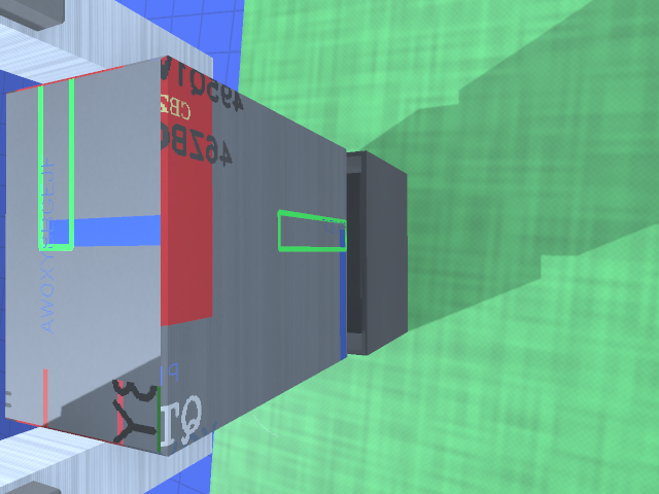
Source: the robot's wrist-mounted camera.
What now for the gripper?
It's lined up and straight, so guide it straight in.

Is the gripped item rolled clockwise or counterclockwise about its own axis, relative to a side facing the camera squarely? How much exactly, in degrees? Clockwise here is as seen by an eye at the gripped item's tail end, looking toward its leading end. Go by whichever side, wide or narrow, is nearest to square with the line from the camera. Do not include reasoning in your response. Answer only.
0°

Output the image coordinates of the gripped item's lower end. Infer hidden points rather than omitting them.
(289, 253)

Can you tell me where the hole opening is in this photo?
(305, 253)

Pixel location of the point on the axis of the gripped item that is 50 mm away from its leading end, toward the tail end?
(156, 254)

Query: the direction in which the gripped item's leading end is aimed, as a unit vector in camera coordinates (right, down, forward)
[0.41, 0.01, 0.91]

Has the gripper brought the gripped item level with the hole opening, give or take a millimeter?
no

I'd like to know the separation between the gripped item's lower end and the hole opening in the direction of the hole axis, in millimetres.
10 mm

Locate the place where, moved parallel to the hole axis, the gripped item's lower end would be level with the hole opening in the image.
(307, 253)
